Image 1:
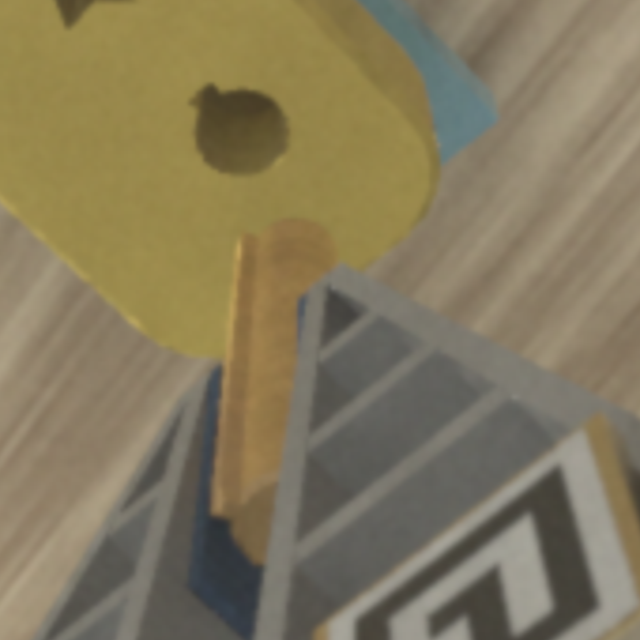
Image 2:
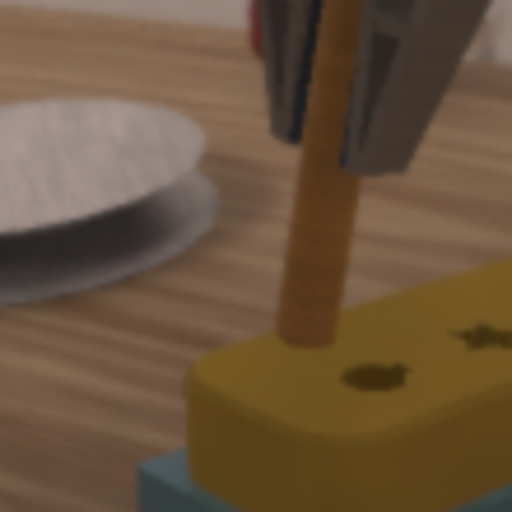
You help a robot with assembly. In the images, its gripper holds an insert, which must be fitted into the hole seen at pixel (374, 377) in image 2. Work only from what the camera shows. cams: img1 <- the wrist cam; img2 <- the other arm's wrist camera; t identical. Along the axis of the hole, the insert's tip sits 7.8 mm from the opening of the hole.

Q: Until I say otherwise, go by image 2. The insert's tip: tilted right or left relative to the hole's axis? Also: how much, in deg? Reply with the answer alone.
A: Left, 7.8°
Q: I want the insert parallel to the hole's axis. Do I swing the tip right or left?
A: Right
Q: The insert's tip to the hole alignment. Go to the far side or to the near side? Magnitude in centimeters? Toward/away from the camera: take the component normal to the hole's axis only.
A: Far side, 0.52 cm
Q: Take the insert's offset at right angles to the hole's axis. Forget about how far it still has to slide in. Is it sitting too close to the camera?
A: Yes
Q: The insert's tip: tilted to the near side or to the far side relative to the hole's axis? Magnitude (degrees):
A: Near side, 1.1°
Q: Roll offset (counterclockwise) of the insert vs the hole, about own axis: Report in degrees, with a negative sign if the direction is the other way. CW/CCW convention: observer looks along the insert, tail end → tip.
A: +30.0
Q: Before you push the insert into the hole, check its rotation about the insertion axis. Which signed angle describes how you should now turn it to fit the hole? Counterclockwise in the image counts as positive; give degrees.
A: -30.0°
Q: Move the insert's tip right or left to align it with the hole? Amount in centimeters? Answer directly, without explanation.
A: Right, 0.97 cm
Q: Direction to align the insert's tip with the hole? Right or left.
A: Right
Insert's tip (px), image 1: (294, 257)
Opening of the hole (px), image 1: (241, 133)
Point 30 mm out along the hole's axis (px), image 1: (237, 282)
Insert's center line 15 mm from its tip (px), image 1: (294, 316)
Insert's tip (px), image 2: (304, 338)
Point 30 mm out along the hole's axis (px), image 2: (379, 171)
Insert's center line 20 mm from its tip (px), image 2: (326, 197)
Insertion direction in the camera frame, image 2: [-0.04, 0.89, 0.44]
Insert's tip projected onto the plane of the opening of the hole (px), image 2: (304, 391)
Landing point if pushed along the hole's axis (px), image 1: (293, 220)
